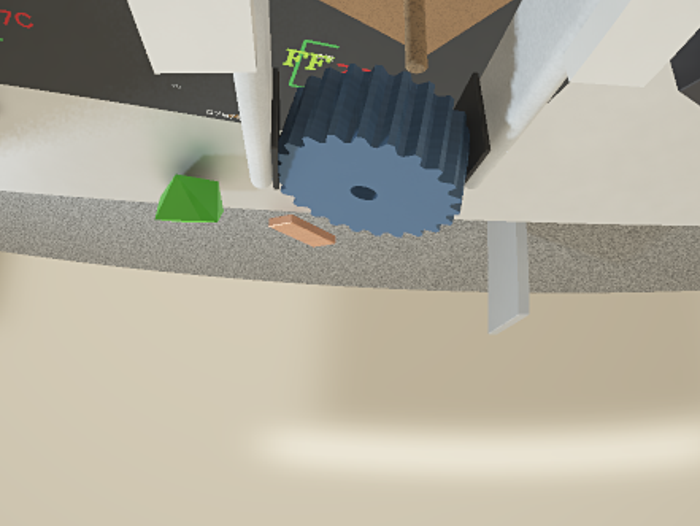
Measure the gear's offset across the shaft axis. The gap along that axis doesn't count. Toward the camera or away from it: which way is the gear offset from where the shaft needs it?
Toward

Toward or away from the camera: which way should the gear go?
Away from the camera

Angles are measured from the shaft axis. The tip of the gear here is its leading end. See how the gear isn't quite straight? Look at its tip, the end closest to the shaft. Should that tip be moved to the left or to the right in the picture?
Left

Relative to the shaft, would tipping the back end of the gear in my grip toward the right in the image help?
Yes

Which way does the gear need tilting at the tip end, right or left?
Left

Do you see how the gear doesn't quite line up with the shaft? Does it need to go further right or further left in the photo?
It needs to go further right.

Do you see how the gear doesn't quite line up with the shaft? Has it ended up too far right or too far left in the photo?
It's ended up too far left.

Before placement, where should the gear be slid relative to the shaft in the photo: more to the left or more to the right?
It should be slid more to the right.

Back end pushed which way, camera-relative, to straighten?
Away from the camera.

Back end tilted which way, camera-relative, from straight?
Toward the camera.

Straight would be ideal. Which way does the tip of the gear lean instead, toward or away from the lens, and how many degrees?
Away from the lens, 6°
